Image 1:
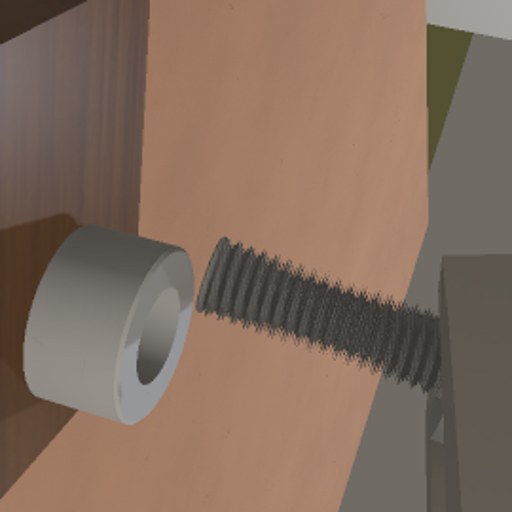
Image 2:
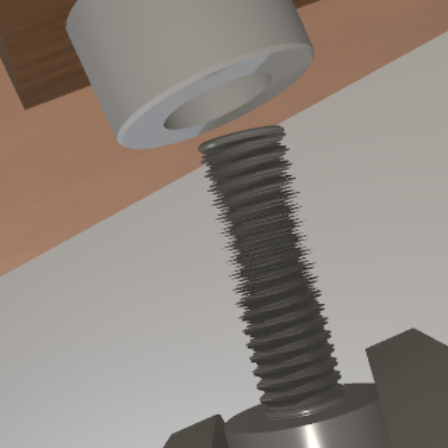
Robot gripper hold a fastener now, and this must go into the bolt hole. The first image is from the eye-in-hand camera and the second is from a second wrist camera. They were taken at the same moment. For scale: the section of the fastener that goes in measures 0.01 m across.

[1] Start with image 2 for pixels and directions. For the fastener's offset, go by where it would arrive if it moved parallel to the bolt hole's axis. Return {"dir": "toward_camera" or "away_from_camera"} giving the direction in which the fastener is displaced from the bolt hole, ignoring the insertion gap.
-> {"dir": "away_from_camera"}
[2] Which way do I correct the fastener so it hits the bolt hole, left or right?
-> left
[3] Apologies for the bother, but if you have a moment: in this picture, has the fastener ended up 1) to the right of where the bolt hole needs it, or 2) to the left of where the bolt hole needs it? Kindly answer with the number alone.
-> 1
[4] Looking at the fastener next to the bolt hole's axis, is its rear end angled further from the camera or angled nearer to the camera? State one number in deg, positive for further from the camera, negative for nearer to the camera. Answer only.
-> 4.2
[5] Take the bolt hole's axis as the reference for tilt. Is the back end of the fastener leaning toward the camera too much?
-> No
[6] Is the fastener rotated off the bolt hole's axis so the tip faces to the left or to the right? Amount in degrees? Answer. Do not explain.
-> Right, 11.1 deg
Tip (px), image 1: (209, 273)
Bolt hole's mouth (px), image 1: (158, 335)
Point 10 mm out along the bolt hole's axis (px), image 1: (240, 359)
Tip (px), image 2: (240, 136)
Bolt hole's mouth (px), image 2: (218, 102)
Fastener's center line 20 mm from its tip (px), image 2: (283, 314)
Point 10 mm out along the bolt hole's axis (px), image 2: (261, 198)
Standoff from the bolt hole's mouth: 2 mm
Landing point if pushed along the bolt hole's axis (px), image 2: (233, 121)
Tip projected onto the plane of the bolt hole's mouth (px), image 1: (196, 269)
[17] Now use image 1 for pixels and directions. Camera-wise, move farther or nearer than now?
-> Nearer
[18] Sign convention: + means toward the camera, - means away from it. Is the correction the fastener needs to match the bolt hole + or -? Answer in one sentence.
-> The correction is +.
